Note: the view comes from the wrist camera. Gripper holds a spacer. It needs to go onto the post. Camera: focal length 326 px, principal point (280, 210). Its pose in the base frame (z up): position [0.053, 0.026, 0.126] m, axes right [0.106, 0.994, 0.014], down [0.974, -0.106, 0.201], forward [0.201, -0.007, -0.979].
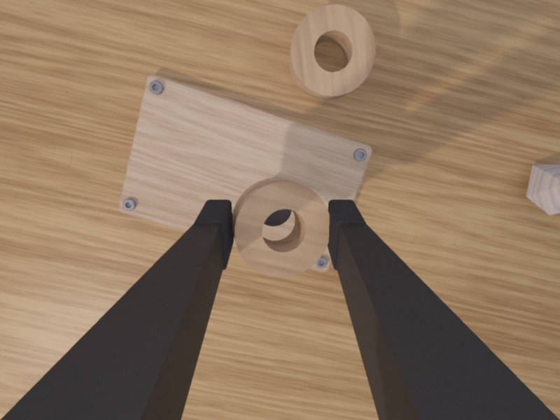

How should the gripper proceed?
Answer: Swing the spacer's rear end 12° left, pivoting on its leading end. Move the spacer 1.0 mm left and 4.7 mm up in the image. Then slide it straight on.
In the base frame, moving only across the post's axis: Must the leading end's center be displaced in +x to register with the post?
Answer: No
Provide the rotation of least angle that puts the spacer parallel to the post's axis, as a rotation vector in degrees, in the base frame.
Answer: [12, -1, 0]
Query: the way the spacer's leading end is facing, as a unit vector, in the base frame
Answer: [-0.01, -0.20, -0.98]
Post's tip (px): (273, 208)
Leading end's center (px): (275, 221)
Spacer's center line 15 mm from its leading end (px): (284, 230)
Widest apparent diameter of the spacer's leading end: 88 px
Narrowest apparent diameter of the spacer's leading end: 83 px
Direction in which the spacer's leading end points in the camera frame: [-0.21, -0.19, 0.96]
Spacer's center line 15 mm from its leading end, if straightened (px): (275, 231)
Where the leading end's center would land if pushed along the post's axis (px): (275, 219)
